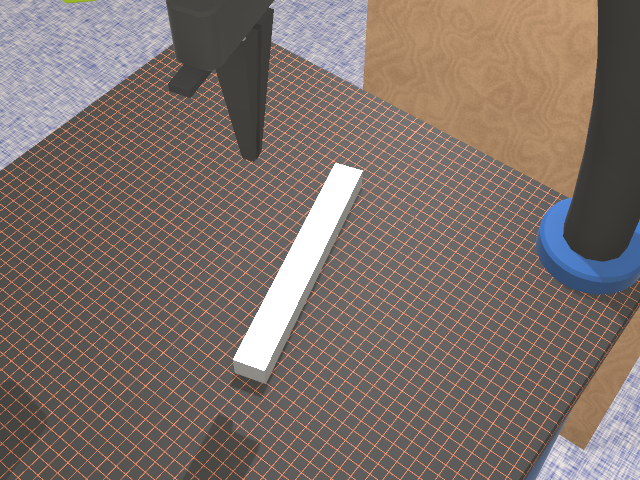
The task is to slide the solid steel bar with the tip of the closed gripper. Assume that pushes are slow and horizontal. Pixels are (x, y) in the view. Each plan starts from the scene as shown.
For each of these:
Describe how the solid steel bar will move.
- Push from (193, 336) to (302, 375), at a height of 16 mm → It slides, and turns counterclockwise by about 25° (seen from above).
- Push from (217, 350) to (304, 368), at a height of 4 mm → It slides, and turns counterclockwise by about 20° (seen from above).
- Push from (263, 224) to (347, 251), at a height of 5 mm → It slides, and turns clockwise by about 25° (seen from above).
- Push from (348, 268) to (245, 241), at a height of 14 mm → It slides, and turns counterclockwise by about 20° (seen from above).
